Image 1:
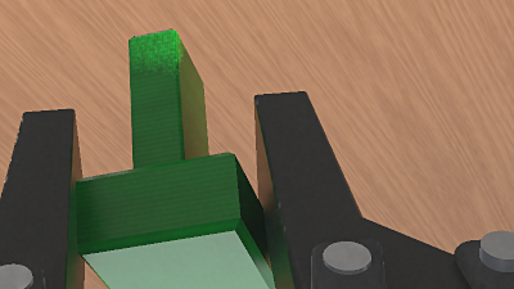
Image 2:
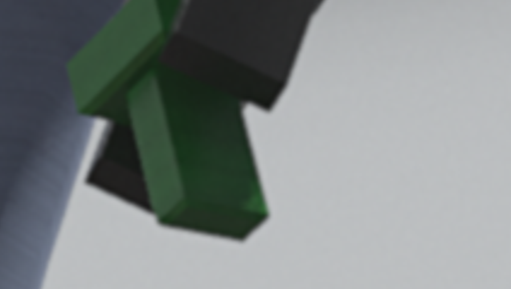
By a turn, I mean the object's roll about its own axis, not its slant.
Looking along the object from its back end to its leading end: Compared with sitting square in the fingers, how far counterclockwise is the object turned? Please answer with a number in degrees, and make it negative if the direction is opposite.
14
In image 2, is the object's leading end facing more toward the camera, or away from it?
toward
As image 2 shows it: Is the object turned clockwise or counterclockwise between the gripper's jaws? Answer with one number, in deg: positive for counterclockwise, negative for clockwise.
-14
